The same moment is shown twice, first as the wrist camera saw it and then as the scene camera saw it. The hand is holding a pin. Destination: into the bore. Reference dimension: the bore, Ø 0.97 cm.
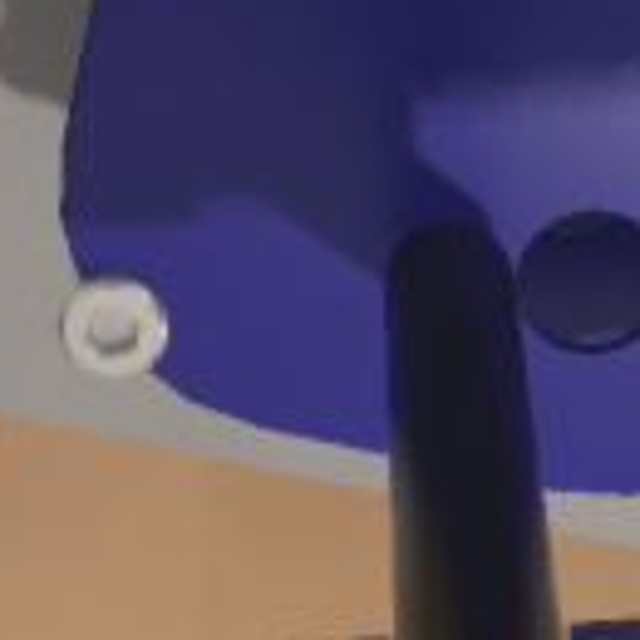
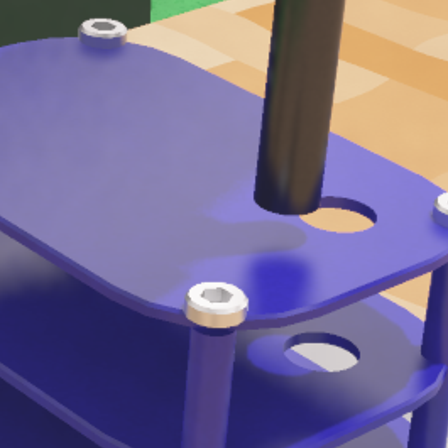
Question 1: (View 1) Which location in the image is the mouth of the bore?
(592, 282)
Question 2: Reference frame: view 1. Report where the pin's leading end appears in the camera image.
(448, 280)
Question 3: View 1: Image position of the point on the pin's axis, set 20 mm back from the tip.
(460, 423)
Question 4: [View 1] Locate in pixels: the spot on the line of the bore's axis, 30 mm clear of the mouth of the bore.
(636, 497)
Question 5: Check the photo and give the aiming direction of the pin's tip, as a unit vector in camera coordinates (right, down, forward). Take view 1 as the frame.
[-0.01, -0.38, 0.93]
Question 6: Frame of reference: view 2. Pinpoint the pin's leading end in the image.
(286, 200)
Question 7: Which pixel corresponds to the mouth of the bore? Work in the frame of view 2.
(337, 214)
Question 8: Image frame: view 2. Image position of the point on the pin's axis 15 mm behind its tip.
(300, 82)
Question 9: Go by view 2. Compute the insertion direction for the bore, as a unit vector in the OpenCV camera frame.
[-0.11, 0.90, 0.42]
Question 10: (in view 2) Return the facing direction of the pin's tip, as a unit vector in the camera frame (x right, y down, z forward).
[-0.12, 0.90, 0.42]
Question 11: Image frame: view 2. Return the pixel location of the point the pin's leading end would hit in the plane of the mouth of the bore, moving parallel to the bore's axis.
(283, 234)
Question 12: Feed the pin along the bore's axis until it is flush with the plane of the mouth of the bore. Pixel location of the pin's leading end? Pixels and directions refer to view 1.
(446, 253)
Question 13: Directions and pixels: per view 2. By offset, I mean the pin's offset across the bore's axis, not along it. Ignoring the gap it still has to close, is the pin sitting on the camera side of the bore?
Yes
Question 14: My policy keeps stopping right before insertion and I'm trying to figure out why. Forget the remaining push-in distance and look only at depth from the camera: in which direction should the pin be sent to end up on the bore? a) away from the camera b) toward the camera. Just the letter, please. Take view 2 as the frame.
a
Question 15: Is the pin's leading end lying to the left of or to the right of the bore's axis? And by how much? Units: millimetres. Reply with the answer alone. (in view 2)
6.1 mm left
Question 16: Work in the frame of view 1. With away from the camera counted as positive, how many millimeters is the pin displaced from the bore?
-3.3 mm
